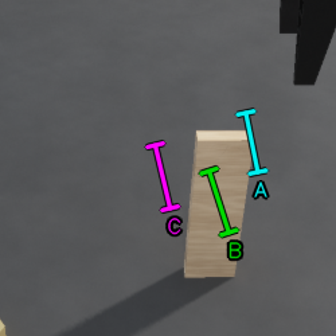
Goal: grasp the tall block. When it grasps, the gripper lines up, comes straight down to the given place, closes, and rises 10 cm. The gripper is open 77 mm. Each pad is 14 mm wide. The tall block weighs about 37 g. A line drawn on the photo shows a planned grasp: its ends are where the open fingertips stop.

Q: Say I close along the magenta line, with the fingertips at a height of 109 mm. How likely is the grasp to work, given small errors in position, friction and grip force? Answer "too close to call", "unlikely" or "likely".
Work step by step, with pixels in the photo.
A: Open fingertips: (155, 145) and (170, 208)
Way in: clear.
Between the pads: nothing. They close 19 mm to the side of it.
Answer: unlikely
